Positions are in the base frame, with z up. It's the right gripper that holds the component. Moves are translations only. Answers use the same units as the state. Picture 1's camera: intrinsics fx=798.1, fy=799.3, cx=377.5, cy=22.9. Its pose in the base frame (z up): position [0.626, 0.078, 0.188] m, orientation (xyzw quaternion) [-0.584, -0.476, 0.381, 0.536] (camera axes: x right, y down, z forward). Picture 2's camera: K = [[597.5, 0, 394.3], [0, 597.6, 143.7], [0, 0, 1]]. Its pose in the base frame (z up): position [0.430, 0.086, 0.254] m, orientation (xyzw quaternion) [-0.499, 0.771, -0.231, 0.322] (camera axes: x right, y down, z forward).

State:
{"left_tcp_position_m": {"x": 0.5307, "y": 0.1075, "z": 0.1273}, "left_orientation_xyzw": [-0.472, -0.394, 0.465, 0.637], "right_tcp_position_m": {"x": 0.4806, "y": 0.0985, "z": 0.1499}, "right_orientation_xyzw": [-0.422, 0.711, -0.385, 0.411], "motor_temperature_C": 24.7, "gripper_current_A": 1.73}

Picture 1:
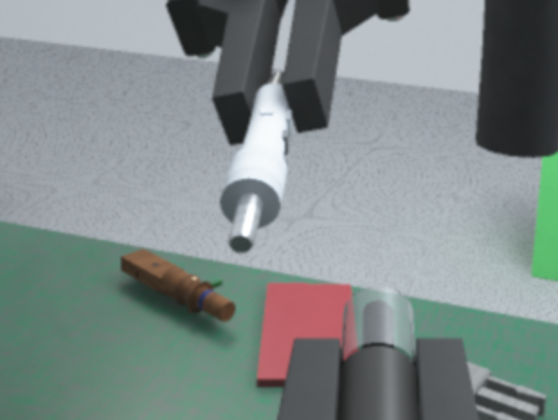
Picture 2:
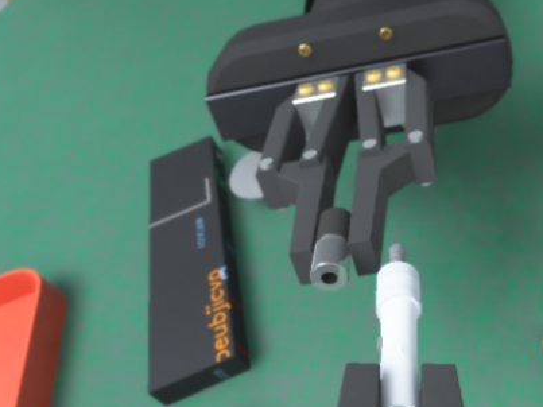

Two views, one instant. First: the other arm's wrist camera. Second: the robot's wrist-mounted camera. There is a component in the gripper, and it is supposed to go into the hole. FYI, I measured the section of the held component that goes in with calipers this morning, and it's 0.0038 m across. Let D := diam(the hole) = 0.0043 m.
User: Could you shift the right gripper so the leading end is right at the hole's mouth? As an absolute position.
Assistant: {"x": 0.4870, "y": 0.1177, "z": 0.1416}
